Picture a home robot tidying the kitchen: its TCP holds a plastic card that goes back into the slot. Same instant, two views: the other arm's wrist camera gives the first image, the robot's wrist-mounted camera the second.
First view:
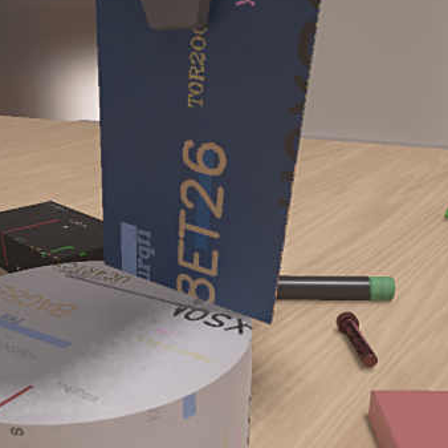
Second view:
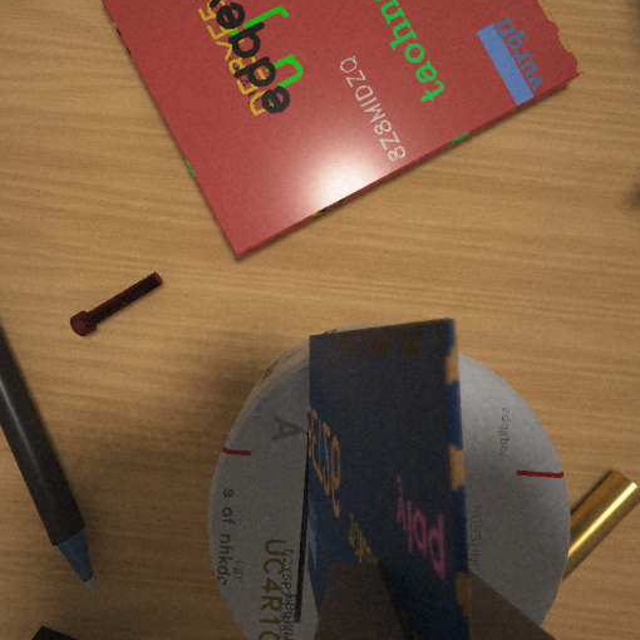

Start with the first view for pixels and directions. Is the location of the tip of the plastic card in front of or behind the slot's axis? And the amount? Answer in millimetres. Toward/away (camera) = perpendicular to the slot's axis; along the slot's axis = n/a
In front, 11 mm

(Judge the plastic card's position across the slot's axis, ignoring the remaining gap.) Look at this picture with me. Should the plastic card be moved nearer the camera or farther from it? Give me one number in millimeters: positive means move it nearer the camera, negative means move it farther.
-11 mm

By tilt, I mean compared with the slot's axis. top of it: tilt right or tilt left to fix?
left

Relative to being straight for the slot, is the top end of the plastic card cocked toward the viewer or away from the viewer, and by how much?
Toward the viewer, 9.7°

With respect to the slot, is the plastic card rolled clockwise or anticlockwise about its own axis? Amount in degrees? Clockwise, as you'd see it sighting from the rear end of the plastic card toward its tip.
Anticlockwise, 3.3°

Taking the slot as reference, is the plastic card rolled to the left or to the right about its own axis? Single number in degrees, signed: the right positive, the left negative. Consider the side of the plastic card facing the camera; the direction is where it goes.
3.3
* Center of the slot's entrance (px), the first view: [132, 292]
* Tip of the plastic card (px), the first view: [182, 292]
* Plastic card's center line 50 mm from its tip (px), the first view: [191, 111]
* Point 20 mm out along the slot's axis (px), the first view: [128, 227]
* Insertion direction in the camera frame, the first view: [0.04, 0.91, 0.42]
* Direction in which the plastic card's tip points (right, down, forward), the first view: [-0.02, 0.83, 0.56]
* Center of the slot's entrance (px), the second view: [305, 512]
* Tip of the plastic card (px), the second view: [310, 446]
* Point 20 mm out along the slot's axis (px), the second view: [304, 563]
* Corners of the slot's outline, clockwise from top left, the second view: [309, 407], [315, 408], [300, 620], [294, 619]
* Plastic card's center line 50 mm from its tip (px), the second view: [351, 529]
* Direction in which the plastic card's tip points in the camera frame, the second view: [-0.11, 0.18, 0.98]
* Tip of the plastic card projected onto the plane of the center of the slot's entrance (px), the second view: [310, 440]
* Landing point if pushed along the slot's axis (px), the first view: [182, 305]

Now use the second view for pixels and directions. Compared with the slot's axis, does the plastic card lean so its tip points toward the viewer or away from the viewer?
Away

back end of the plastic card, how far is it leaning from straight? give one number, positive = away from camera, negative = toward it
-8.2°
